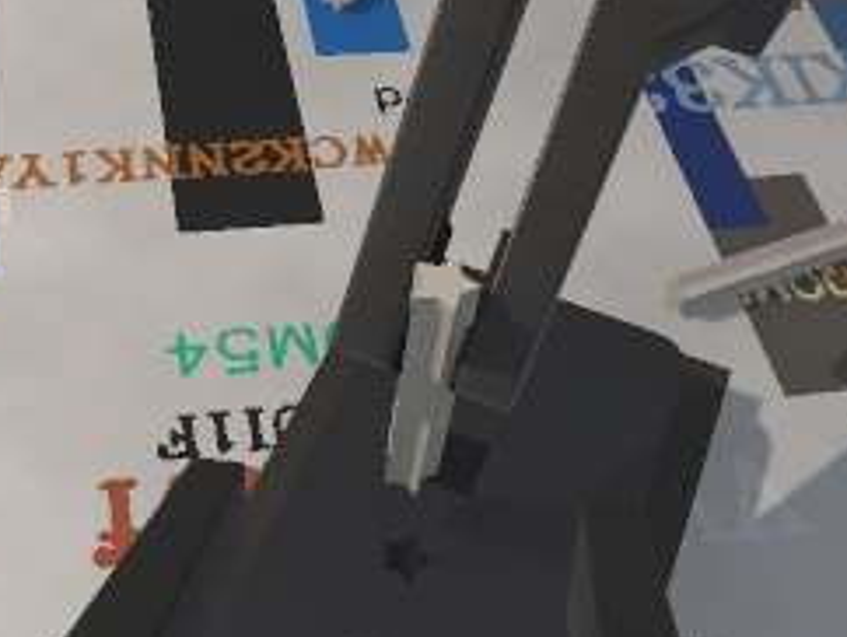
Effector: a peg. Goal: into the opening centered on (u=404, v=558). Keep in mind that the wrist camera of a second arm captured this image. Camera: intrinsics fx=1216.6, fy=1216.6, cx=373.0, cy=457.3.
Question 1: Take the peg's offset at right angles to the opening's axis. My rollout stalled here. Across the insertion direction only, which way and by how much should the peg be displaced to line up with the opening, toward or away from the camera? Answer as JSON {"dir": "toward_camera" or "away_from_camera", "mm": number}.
{"dir": "toward_camera", "mm": 10.5}
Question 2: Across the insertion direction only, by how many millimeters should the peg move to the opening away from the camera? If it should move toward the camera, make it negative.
-10.5 mm
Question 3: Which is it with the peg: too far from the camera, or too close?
Too far from the camera, 10.5 mm.
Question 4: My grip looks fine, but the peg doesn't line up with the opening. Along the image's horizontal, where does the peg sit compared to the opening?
To the left of it.
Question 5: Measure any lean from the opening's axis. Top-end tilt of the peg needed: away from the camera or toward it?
The top end needs tilting 5.3° away from the camera.
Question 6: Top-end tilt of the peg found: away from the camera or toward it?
The top end is tilted 5.3° toward the camera.
